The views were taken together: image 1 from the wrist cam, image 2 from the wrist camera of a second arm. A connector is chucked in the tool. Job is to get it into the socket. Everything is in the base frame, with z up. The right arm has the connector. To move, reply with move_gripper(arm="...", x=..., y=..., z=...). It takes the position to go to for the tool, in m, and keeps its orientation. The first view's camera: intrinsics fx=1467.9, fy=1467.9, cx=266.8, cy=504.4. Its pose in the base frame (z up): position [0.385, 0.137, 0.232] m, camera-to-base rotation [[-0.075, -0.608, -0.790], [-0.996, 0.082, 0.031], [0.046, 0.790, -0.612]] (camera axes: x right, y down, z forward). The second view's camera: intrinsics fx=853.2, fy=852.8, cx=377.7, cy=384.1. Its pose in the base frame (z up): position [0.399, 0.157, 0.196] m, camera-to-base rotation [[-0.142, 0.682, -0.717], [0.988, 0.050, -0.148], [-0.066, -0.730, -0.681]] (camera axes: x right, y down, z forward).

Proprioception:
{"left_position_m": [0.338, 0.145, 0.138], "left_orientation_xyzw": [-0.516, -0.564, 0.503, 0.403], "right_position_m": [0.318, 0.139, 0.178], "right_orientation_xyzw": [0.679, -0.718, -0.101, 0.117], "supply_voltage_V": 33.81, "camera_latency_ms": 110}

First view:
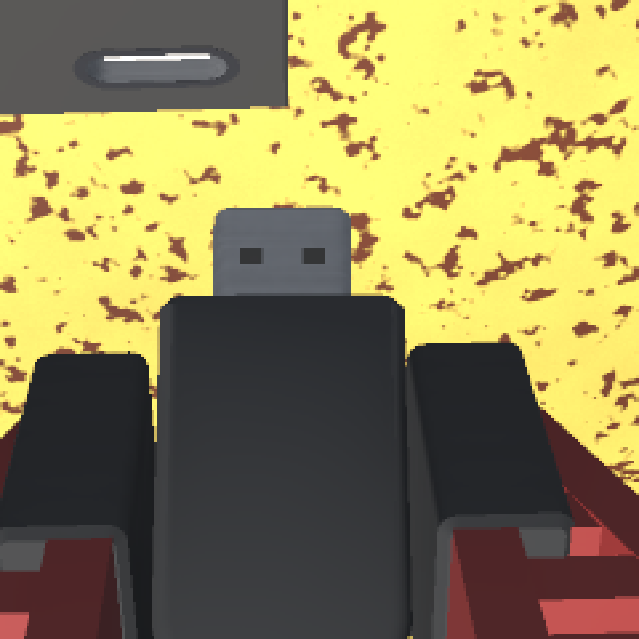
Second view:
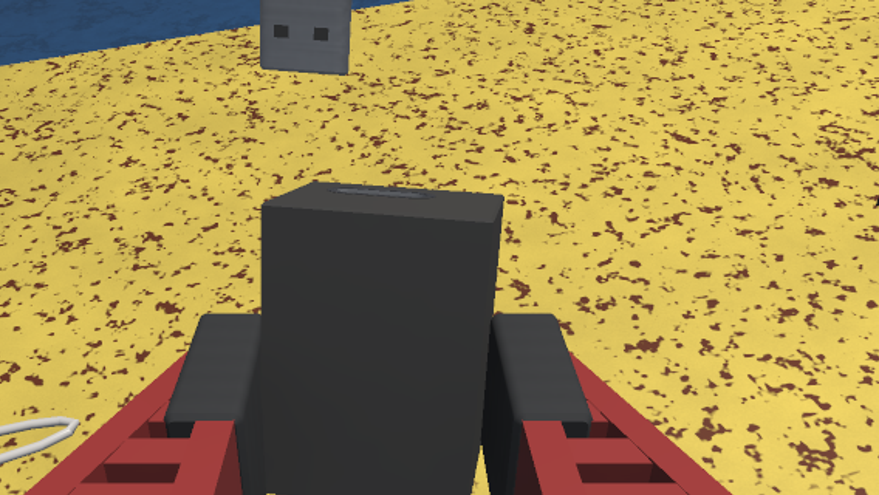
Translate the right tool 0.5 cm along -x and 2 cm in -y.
move_gripper(arm="right", x=0.313, y=0.119, z=0.178)

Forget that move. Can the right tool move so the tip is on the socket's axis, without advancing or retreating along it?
move_gripper(arm="right", x=0.318, y=0.147, z=0.178)
